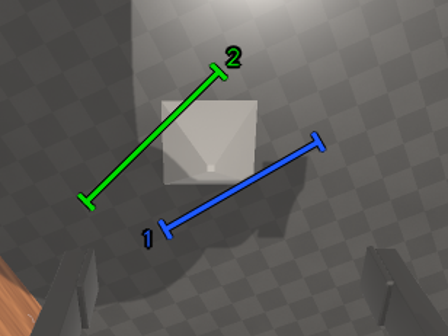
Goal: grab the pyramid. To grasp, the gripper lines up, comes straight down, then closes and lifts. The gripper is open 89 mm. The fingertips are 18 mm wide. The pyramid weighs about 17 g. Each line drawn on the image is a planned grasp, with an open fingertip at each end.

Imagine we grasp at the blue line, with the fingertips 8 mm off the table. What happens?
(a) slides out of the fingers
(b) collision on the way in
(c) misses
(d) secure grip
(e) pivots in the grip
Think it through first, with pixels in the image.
Open fingertips: [165, 229] and [318, 141]
Way in: clear.
The fingers overlap it by 5 mm from their tips.
They meet a corner or a slope.
That's too steep for friction to hold.
Answer: a
